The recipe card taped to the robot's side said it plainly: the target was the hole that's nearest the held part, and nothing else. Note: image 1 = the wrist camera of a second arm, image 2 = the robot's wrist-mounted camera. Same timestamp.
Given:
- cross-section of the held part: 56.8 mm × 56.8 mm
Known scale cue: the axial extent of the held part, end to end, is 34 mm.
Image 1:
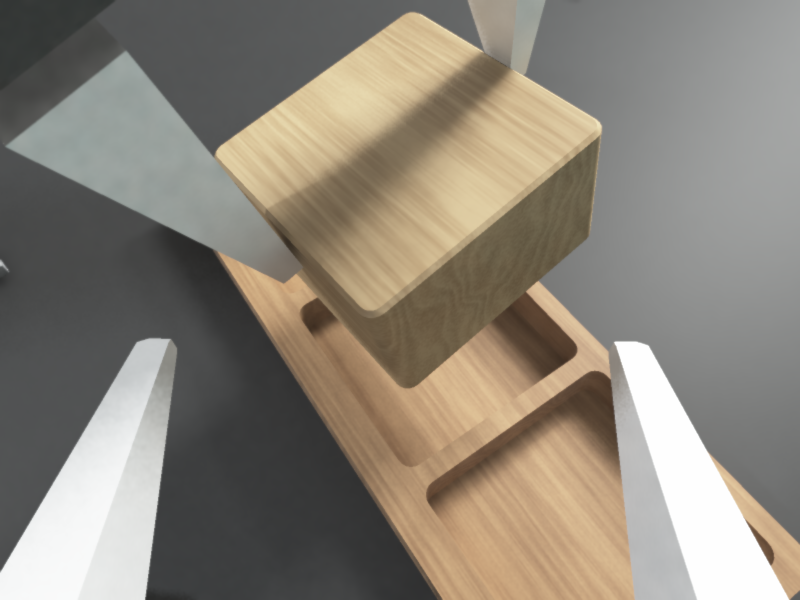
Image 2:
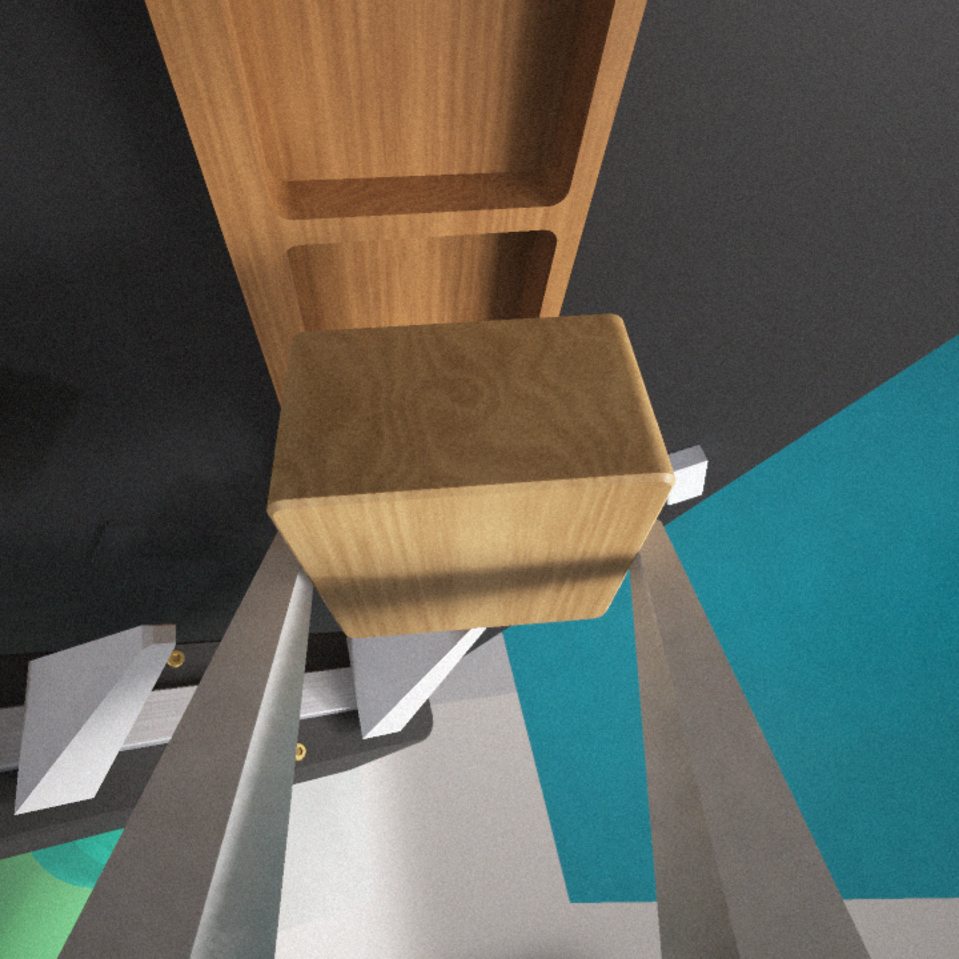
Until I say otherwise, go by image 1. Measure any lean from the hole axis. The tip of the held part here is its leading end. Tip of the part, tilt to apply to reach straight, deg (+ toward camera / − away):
3°
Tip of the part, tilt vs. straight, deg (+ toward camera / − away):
-3°
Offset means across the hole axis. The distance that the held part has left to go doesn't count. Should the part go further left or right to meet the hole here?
right
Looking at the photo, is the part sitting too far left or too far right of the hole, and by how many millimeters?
Too far left, 2.4 mm
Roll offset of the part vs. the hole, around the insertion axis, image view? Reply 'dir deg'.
ccw 5
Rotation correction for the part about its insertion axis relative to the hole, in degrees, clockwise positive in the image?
+5
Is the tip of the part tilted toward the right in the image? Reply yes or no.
yes
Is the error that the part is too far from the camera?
Yes
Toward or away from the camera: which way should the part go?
Toward the camera
